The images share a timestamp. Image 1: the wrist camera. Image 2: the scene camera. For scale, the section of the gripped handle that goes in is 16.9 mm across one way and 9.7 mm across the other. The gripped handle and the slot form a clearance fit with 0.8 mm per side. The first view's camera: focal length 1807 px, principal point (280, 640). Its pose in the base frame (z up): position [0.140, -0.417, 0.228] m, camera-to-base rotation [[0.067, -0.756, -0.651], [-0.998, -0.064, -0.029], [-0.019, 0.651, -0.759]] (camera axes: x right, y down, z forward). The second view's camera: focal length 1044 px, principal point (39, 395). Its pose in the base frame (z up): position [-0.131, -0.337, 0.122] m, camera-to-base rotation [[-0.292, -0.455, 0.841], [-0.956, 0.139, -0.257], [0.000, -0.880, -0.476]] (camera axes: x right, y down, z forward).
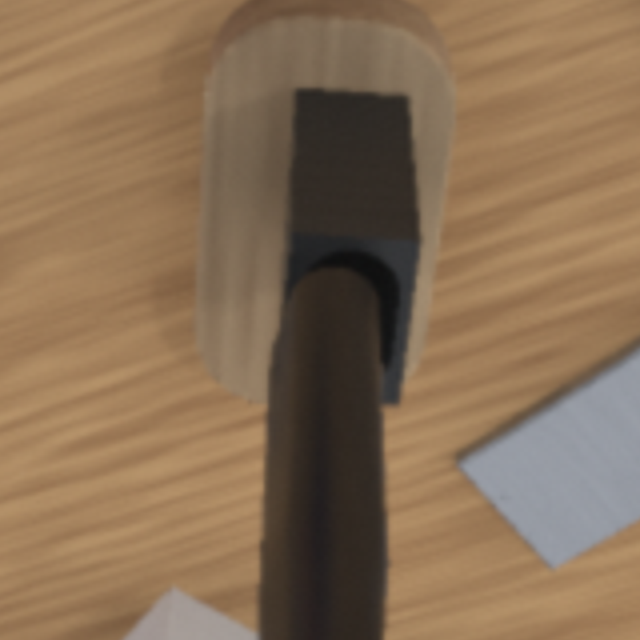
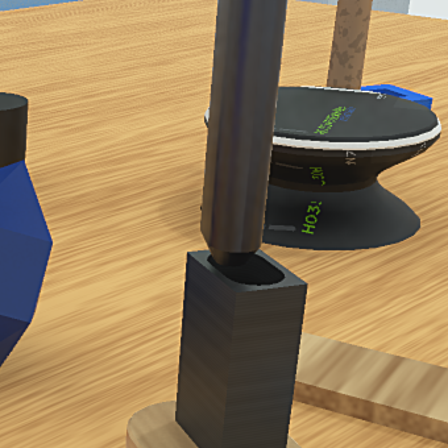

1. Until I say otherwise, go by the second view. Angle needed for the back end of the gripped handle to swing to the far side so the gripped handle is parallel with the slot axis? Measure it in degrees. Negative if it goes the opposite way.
0

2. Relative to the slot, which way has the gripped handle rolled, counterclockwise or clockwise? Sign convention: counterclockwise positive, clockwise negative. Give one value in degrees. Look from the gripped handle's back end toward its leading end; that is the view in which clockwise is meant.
-13

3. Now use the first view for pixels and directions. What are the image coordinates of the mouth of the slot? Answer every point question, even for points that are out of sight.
(347, 322)

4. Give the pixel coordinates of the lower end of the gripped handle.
(323, 315)

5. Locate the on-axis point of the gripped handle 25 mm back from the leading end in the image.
(322, 443)

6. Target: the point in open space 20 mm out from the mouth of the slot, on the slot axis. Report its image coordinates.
(348, 421)

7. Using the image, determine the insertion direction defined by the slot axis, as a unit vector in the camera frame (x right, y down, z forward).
[0.02, -0.65, 0.76]

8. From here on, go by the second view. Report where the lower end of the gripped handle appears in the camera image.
(228, 256)

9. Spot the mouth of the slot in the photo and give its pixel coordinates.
(245, 267)

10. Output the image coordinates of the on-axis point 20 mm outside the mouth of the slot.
(255, 162)

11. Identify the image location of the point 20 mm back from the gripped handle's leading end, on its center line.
(237, 151)

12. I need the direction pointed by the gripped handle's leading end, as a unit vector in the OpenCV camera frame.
[0.00, 0.88, 0.48]

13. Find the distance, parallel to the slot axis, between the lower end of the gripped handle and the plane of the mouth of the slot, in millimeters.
1.8 mm

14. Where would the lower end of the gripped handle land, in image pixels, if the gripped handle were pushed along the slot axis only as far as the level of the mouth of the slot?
(227, 265)

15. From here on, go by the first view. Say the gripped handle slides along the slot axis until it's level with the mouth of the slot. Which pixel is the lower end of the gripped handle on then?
(323, 307)

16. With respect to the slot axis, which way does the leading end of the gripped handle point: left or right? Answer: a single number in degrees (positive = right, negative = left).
0
